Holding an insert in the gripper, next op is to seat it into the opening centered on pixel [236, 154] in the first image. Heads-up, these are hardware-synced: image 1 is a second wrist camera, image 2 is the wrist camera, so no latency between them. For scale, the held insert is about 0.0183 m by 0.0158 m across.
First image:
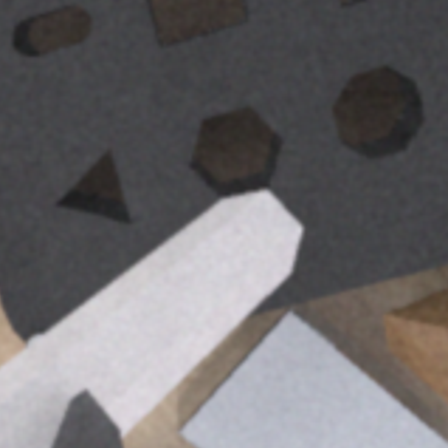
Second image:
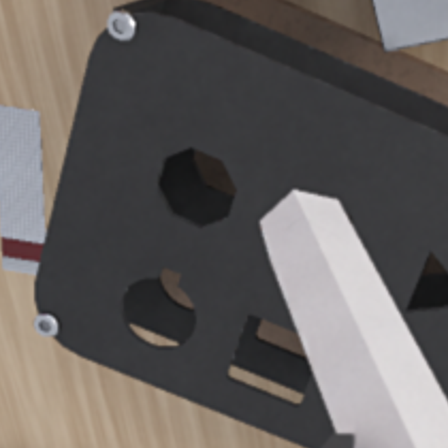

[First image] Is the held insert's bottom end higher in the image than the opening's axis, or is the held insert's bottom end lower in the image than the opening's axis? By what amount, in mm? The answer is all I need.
lower, 11.6 mm
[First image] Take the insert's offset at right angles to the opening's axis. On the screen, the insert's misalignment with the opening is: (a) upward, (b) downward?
(b) downward
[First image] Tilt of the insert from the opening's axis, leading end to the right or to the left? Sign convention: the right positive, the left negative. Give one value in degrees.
+25
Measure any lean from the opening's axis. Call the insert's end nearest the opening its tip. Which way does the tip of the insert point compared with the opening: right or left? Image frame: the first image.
Right
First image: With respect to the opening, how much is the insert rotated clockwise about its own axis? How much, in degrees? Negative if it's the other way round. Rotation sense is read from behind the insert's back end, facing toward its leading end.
-1
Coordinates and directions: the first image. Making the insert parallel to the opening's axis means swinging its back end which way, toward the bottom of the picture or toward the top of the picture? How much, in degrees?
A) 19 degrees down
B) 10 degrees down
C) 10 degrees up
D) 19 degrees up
C
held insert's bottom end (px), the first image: (256, 235)
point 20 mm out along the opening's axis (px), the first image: (239, 167)
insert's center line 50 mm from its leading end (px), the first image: (130, 344)
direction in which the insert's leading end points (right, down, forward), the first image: [0.50, -0.40, 0.77]
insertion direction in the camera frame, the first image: [0.09, -0.28, 0.96]
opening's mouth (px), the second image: (317, 239)
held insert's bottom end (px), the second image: (304, 230)
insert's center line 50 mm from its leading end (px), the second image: (364, 362)
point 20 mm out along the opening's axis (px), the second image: (293, 271)
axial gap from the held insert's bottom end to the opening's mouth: 26.1 mm
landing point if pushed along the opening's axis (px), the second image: (334, 192)
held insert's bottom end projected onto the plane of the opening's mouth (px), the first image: (250, 210)
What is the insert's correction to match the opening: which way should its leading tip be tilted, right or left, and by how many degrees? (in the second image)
Right, 25 degrees
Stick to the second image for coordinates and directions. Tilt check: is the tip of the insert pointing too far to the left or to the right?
left
